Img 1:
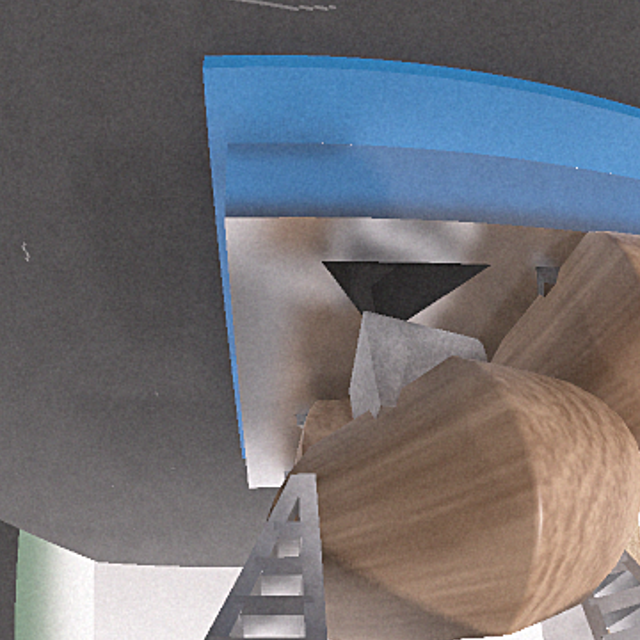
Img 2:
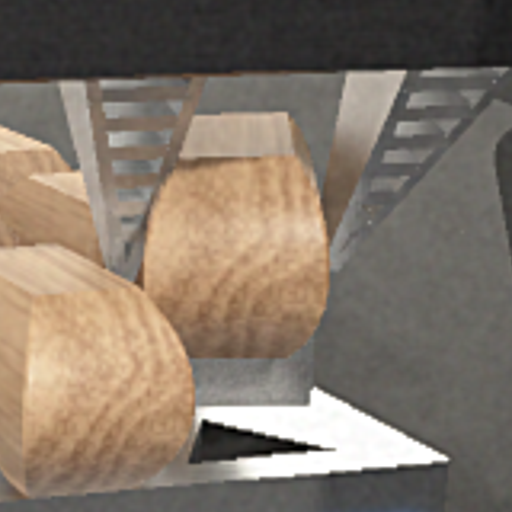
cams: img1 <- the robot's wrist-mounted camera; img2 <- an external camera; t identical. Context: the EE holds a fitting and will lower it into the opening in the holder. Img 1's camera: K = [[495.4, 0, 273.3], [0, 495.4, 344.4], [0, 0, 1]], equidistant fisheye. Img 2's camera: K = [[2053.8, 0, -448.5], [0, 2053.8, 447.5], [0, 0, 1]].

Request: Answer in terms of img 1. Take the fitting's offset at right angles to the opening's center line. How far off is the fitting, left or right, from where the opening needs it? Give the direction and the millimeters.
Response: 1.8 mm left
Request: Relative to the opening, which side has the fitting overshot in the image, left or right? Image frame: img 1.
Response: Left
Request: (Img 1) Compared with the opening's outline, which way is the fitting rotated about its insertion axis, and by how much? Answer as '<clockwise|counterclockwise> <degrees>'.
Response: clockwise 25
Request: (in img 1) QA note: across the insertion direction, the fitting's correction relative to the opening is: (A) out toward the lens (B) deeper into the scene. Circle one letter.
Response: A
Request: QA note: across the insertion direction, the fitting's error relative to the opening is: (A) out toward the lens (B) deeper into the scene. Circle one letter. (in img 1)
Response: B
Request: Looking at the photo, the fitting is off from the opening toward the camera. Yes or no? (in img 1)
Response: No
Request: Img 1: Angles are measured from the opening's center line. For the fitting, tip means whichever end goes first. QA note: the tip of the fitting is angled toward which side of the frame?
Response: Left
